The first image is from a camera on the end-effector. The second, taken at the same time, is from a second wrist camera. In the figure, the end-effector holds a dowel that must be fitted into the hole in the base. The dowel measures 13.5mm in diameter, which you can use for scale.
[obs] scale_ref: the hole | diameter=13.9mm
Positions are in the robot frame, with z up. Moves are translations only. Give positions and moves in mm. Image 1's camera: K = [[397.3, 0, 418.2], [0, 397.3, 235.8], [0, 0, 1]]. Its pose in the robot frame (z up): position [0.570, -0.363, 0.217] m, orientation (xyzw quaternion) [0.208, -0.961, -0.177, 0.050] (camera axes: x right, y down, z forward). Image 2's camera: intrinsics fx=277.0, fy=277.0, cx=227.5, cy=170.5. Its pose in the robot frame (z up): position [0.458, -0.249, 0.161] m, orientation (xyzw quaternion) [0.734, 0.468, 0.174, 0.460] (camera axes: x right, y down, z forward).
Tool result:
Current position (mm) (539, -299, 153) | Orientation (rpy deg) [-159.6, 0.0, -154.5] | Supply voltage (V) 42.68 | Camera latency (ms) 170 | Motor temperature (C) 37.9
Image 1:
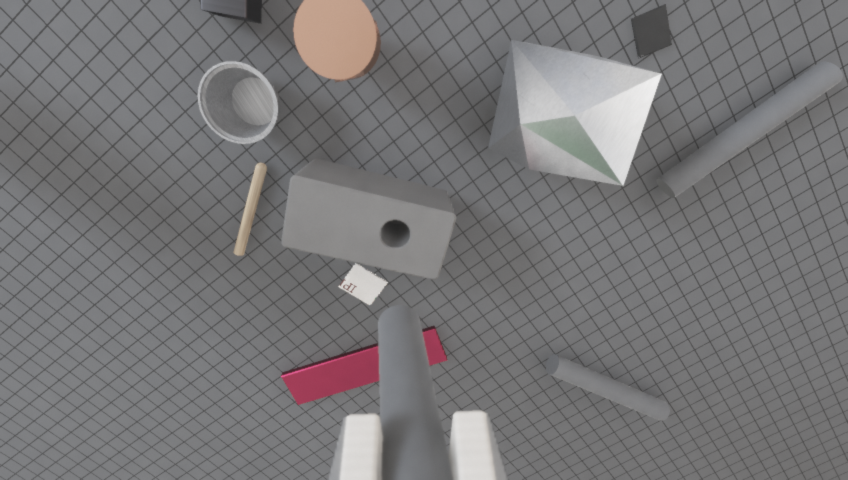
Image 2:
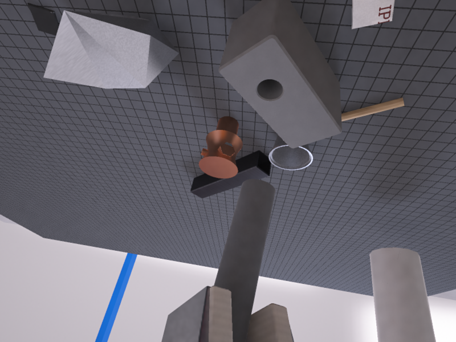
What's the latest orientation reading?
[-159.6, 0.0, -154.5]
